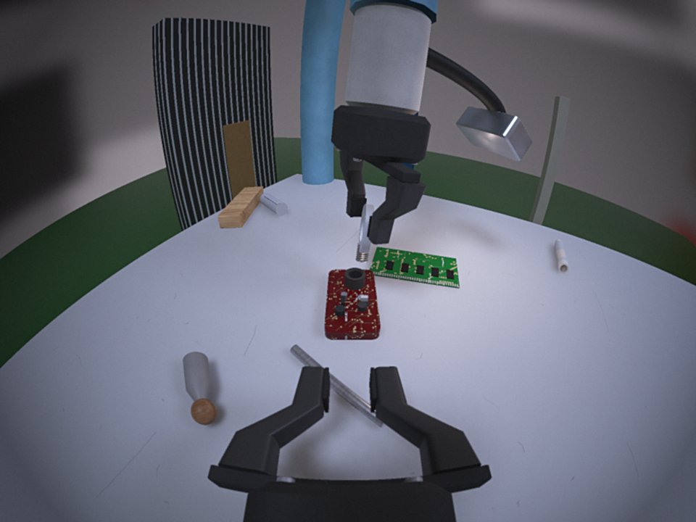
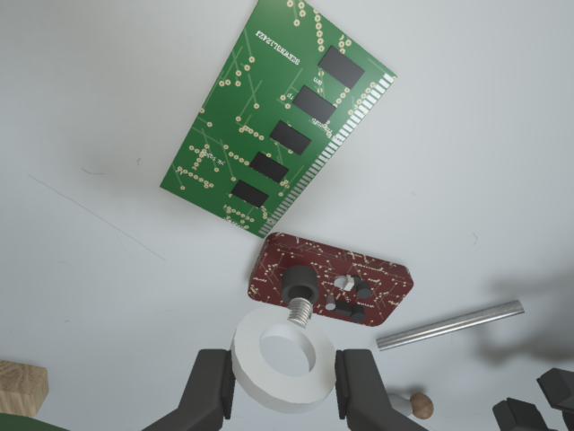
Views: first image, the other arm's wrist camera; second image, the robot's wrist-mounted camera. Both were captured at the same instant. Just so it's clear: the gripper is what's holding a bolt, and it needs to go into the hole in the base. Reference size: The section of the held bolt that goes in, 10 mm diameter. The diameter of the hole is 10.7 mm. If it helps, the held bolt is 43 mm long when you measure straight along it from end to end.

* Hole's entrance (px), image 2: [300, 295]
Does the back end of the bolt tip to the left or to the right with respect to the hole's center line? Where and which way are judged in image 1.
Right
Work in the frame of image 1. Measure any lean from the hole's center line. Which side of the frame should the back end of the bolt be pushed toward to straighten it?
Left
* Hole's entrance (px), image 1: [355, 273]
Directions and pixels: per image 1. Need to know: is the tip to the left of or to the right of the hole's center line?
Right
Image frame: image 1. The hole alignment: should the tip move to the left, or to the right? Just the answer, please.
Left
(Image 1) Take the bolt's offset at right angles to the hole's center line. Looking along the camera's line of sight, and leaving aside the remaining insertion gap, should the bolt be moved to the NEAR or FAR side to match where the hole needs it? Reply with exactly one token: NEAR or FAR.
NEAR
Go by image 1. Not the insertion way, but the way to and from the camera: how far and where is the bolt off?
2.2 mm too far from the camera
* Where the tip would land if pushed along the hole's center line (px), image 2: [300, 287]
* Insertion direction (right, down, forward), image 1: [-0.01, 0.82, 0.57]
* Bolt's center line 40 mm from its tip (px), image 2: [271, 393]
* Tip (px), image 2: [300, 307]
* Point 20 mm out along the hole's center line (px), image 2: [302, 336]
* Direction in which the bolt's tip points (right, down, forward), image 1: [-0.12, 0.95, 0.28]
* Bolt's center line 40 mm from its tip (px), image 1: [368, 208]
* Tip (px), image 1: [361, 260]
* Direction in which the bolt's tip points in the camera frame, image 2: [0.26, -0.40, 0.88]
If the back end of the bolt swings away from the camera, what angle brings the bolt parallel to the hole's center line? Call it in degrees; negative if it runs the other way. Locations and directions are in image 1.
-18
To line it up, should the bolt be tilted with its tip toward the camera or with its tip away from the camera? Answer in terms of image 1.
Tilt it 18° with its tip away from the camera.
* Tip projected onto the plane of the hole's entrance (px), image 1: [361, 272]
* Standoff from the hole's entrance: 10.5 mm
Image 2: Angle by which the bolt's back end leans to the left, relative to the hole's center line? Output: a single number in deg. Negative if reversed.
14
